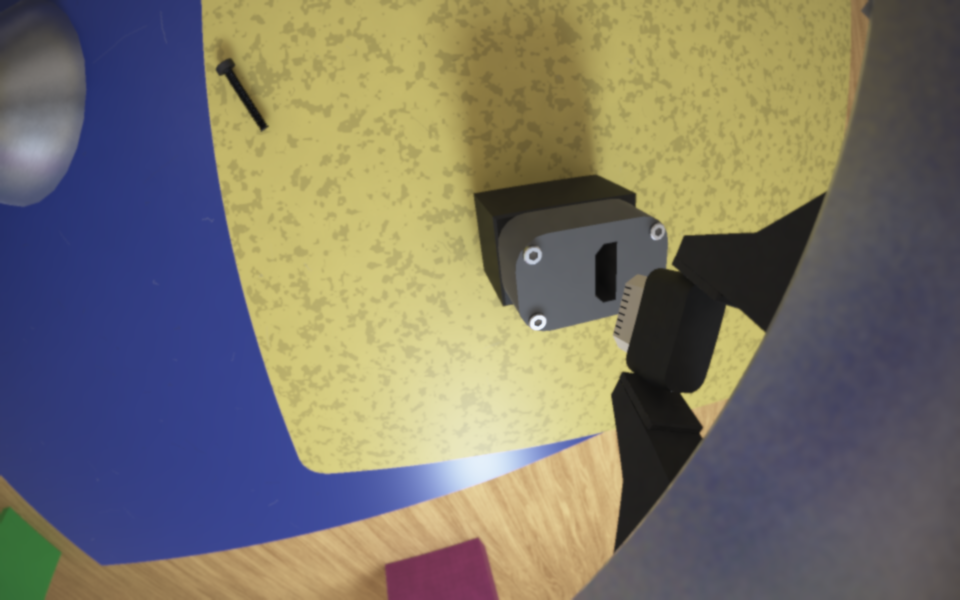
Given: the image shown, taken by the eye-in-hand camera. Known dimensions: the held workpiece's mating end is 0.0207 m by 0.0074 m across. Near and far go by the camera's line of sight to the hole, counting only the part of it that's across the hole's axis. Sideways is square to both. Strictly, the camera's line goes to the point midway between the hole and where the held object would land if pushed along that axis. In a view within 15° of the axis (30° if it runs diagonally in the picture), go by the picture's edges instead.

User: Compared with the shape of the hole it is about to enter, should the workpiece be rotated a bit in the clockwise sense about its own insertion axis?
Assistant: No
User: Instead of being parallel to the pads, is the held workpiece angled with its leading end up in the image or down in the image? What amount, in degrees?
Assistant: down, 16 degrees
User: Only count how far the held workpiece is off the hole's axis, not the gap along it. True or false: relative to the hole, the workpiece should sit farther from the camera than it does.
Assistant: True
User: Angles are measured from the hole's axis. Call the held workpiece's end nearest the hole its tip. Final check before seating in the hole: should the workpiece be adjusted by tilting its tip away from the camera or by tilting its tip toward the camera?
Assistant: It should be adjusted by tilting its tip 14° toward the camera.
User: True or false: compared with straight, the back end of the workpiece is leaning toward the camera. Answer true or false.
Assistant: true
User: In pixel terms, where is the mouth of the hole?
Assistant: (606, 273)
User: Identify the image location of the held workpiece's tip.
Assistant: (630, 311)
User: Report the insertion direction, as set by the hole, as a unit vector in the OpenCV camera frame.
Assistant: [-0.19, -0.45, 0.87]
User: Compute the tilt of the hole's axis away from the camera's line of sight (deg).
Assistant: 37 degrees
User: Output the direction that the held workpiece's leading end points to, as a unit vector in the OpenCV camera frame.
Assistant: [-0.13, -0.16, 0.98]
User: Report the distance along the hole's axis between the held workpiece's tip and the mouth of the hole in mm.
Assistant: 25.3 mm
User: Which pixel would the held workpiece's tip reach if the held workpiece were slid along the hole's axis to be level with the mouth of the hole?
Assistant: (591, 273)
